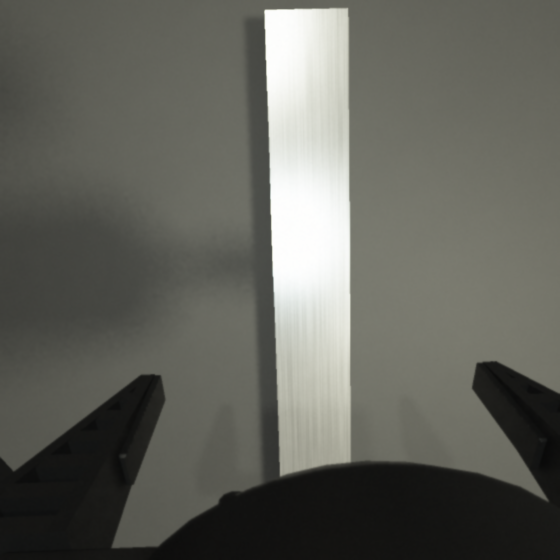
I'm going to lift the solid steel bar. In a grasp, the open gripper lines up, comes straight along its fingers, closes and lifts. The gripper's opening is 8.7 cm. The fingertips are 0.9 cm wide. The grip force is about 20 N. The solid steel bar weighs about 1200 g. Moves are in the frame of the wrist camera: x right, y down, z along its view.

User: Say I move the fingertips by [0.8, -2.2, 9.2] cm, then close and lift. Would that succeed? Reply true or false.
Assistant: true

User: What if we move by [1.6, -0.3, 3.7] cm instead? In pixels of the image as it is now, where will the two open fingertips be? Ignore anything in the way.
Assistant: [236, 352] and [467, 343]

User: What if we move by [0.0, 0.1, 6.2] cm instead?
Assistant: [205, 351] and [403, 343]

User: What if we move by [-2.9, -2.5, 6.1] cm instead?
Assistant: [138, 291] and [337, 283]

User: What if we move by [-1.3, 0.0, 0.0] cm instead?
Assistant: [118, 386] and [428, 375]
